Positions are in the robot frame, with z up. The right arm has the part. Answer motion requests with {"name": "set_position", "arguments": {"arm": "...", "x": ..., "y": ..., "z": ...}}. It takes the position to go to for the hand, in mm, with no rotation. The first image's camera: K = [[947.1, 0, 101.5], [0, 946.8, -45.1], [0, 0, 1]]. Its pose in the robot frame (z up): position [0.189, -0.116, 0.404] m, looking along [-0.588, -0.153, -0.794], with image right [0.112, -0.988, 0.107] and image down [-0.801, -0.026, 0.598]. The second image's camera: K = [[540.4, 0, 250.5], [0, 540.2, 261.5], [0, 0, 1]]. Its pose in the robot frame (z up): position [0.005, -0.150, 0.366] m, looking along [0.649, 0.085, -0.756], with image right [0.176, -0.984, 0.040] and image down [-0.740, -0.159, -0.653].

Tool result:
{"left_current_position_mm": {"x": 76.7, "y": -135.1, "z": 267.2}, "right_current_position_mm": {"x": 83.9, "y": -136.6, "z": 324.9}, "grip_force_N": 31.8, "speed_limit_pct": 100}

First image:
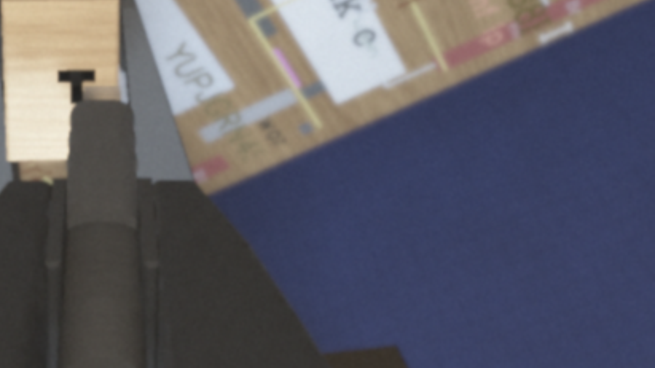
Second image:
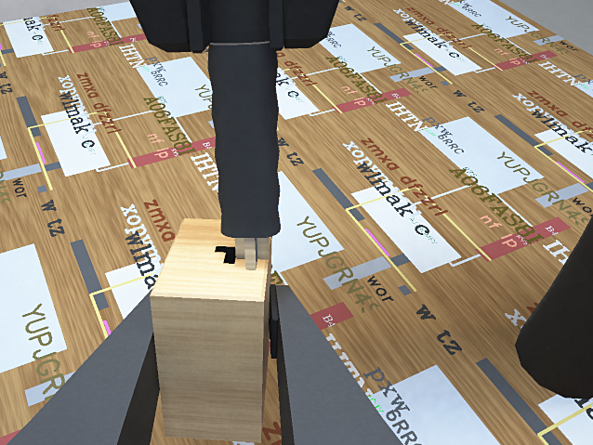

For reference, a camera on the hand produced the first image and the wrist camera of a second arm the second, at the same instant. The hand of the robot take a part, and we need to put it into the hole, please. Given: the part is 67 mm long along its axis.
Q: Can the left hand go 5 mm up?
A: {"name": "set_position", "arguments": {"arm": "left", "x": 76.7, "y": -135.1, "z": 272.2}}
